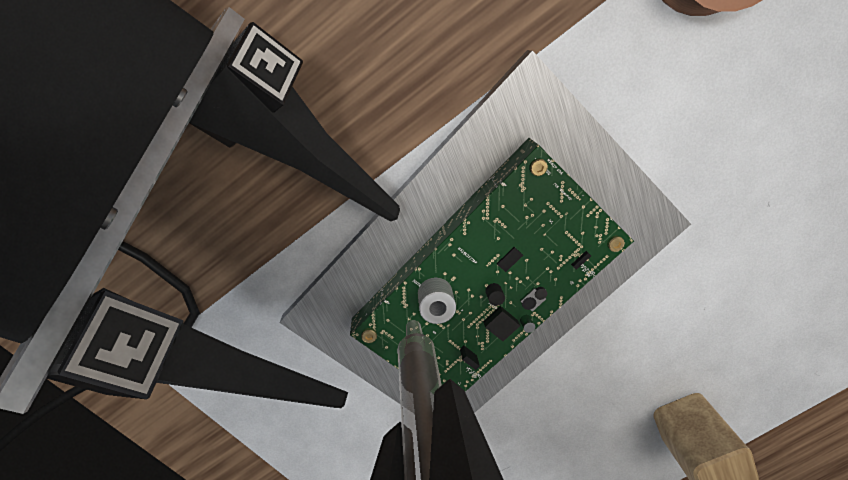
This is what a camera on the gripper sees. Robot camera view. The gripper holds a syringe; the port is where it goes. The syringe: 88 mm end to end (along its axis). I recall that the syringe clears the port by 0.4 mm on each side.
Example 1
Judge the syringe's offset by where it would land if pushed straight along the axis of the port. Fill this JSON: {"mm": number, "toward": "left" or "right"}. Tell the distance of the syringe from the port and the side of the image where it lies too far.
{"mm": 9.0, "toward": "left"}
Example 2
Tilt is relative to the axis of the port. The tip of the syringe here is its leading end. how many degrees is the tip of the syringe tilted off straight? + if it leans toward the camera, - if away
-4°
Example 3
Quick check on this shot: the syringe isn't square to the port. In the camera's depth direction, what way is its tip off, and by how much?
Away from the camera, 4°
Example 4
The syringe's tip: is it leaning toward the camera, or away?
away
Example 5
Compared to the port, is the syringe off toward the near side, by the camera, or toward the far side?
Toward the near side, 10.0 mm.
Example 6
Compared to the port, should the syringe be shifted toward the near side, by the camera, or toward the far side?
Toward the far side, 10.0 mm.
